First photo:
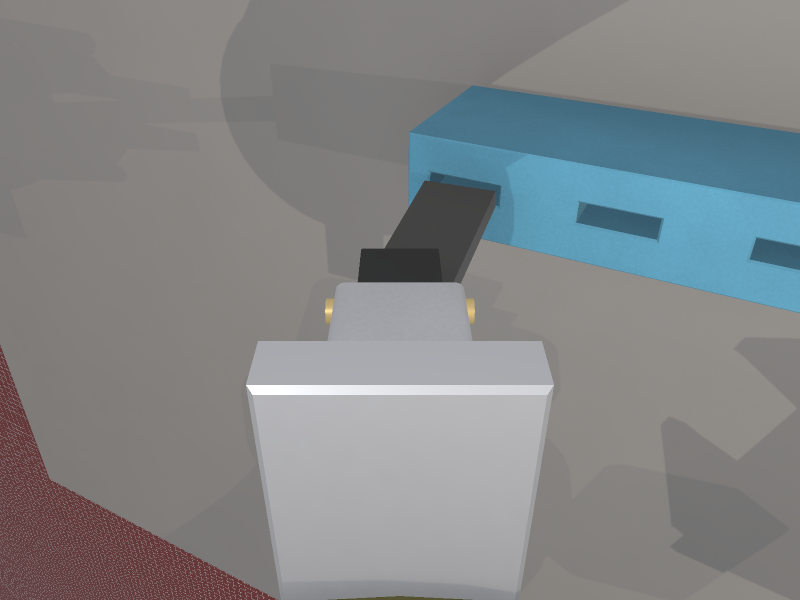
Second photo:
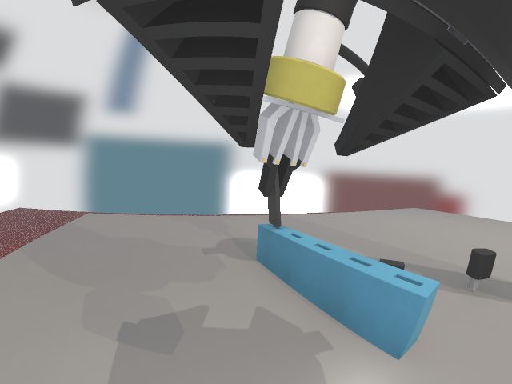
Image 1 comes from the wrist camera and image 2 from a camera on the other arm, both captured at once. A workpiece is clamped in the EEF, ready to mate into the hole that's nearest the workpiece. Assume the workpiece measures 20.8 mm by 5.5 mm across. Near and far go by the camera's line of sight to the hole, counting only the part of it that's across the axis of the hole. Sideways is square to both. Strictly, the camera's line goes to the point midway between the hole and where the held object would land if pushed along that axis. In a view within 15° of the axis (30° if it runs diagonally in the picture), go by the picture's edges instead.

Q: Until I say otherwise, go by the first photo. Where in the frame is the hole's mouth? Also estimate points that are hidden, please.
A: (463, 189)
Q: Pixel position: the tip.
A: (459, 193)
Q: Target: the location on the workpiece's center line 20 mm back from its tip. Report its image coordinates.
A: (437, 236)
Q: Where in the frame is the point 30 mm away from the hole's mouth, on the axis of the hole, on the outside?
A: (418, 235)
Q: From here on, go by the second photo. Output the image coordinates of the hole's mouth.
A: (274, 226)
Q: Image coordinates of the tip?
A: (275, 224)
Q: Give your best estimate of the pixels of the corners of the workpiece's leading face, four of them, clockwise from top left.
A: (269, 222), (272, 221), (281, 226), (277, 227)
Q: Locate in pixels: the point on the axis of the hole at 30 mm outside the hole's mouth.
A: (276, 202)
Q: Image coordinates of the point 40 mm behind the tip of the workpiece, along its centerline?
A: (273, 193)
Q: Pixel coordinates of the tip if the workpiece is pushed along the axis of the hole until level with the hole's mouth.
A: (274, 226)
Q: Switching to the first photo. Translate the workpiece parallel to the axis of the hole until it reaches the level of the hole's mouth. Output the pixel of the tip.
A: (463, 189)
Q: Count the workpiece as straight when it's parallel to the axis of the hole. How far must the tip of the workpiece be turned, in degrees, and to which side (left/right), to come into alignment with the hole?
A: 11.0 degrees, right
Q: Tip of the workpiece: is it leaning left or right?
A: Left.
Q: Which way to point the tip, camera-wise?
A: Away from the camera.
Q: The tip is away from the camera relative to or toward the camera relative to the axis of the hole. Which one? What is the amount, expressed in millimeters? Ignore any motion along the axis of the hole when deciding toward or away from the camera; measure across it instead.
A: toward, 0.1 mm
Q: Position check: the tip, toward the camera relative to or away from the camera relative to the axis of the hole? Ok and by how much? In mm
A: toward, 0.1 mm
